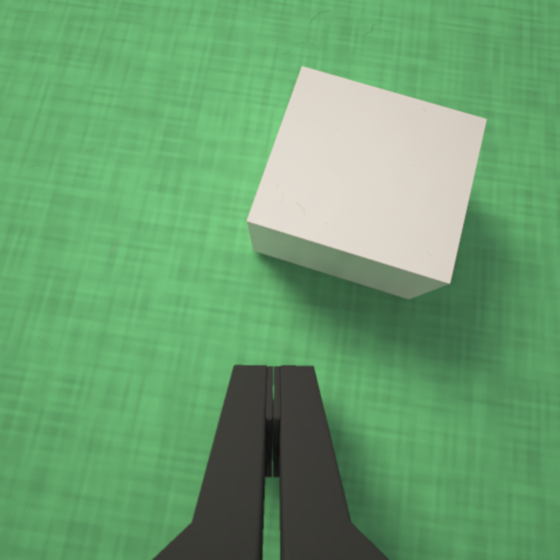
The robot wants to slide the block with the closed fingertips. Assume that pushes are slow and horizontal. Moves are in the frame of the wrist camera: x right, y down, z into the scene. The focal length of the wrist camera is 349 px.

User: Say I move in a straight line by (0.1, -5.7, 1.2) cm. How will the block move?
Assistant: It slides, and turns clockwise by about 30° (seen from above).
